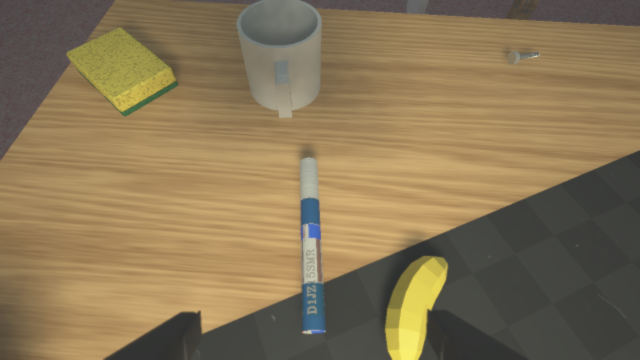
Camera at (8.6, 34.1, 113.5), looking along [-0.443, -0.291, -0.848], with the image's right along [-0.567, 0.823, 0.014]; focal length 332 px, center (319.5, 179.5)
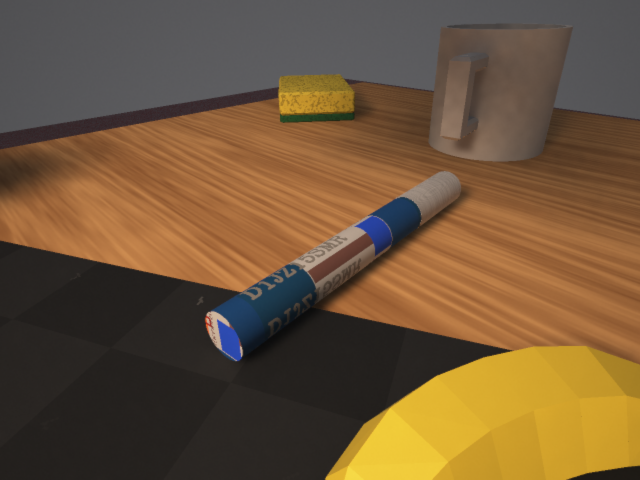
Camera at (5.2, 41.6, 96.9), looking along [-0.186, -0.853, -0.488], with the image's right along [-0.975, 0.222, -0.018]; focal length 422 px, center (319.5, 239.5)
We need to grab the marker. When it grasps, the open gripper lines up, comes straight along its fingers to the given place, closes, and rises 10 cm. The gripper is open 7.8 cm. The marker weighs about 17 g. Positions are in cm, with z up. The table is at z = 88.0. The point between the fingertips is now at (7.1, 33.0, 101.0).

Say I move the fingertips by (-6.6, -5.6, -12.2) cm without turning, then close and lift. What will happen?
It's held firmly, and lifts cleanly.
